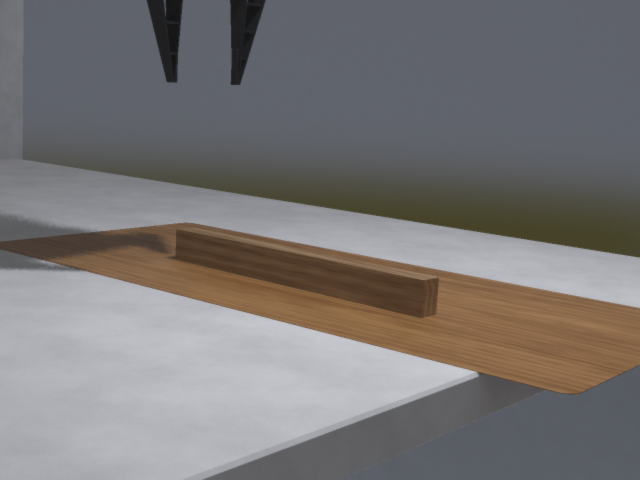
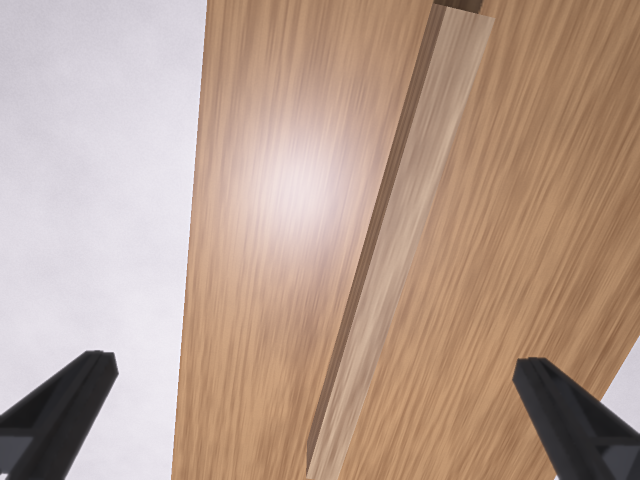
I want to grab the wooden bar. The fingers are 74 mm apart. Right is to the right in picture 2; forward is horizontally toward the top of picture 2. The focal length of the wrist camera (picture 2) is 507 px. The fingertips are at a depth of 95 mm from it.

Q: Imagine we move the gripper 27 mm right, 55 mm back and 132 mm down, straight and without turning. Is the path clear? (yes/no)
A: yes

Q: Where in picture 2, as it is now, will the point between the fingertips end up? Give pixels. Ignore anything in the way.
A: (377, 265)

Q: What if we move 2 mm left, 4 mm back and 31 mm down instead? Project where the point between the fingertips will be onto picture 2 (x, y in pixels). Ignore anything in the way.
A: (309, 294)

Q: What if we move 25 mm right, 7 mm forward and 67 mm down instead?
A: (403, 195)

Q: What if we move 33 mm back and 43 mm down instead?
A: (318, 353)

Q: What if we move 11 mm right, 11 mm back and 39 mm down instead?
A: (359, 298)

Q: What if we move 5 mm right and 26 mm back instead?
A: (338, 460)

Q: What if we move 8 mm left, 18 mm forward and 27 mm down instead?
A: (280, 215)
